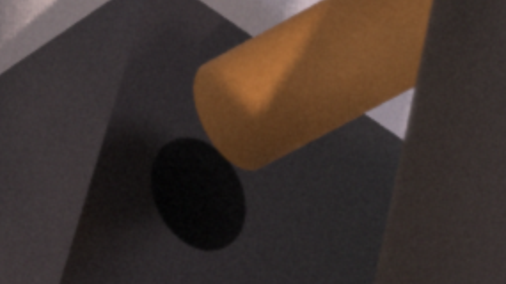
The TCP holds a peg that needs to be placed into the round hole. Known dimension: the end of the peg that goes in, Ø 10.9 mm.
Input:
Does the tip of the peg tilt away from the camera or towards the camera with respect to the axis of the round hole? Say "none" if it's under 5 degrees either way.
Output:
towards
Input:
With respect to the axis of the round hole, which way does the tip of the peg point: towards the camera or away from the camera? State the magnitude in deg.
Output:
towards, 11.4 degrees
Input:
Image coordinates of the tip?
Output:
[233, 115]
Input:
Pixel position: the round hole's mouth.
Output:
[199, 193]
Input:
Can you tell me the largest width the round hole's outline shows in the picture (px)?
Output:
120 px
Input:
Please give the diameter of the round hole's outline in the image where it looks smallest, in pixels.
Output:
87 px
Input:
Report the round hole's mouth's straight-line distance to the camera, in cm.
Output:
14.2 cm
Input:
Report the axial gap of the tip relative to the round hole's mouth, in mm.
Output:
7.3 mm
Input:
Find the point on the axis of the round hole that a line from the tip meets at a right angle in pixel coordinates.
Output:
[252, 163]
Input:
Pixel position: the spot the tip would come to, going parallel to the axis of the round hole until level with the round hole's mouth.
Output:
[181, 146]
